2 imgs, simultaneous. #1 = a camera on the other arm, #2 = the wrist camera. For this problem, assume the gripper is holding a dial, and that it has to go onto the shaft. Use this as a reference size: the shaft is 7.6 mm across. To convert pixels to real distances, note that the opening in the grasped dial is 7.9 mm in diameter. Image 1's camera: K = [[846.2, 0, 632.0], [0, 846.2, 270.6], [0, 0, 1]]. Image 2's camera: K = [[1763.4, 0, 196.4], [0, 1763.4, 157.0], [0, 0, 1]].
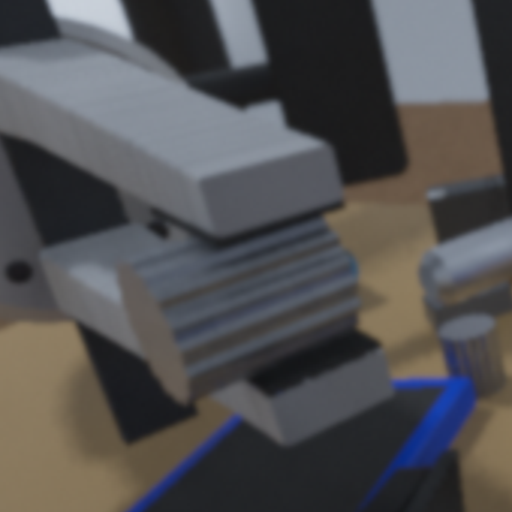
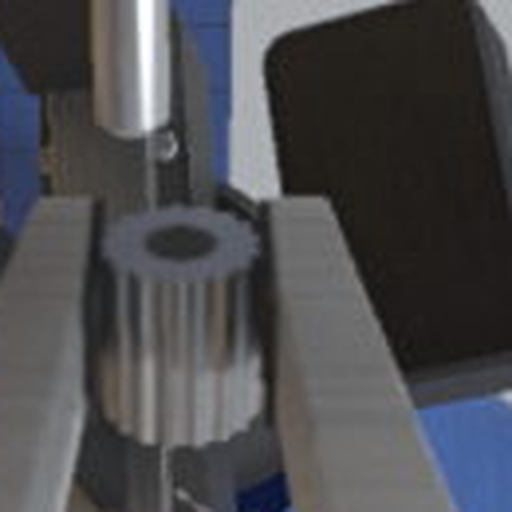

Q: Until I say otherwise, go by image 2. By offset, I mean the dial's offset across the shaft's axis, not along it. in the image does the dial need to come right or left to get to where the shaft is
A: left

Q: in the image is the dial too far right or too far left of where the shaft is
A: too far right

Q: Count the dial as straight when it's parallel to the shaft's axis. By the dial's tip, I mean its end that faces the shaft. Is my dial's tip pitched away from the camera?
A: No.

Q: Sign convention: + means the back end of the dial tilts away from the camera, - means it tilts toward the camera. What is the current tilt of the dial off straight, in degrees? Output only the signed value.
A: +3

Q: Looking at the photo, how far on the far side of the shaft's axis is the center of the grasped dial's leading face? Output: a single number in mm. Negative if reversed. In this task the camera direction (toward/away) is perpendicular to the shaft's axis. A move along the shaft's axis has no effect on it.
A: -5

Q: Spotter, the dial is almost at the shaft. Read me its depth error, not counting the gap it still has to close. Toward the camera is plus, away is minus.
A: +5 mm
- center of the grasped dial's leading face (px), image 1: (322, 268)
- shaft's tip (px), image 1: (428, 282)
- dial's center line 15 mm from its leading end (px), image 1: (196, 316)
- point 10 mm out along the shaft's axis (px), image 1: (355, 311)
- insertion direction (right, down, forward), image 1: [0.71, -0.34, 0.61]
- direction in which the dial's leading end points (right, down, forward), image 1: [0.68, -0.35, 0.64]
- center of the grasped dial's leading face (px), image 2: (180, 242)
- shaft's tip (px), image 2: (132, 129)
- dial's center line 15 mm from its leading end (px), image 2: (180, 366)
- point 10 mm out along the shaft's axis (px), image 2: (133, 217)
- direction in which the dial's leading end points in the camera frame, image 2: [0.00, -0.90, -0.43]
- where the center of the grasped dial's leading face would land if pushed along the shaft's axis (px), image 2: (179, 146)
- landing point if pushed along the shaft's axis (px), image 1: (402, 240)
